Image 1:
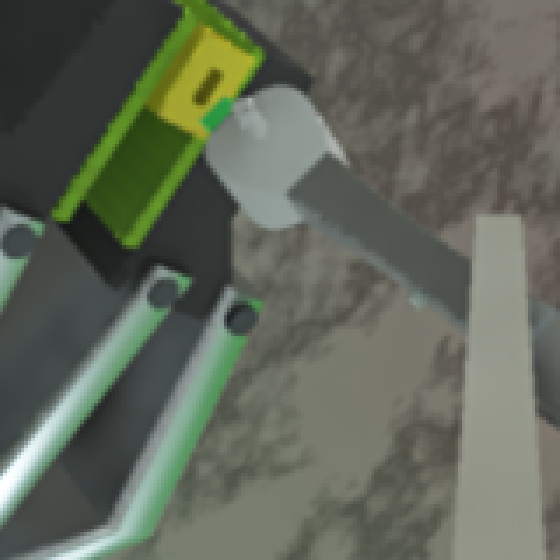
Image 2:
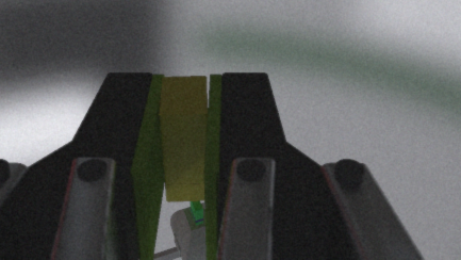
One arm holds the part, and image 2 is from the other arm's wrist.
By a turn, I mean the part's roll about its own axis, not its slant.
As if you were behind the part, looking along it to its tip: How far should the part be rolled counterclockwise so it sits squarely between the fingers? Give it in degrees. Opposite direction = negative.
-25
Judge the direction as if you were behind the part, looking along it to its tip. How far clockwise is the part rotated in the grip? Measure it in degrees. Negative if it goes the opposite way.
-25
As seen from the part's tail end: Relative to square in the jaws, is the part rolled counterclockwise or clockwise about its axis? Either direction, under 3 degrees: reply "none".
Counterclockwise
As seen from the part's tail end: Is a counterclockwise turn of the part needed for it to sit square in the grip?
No
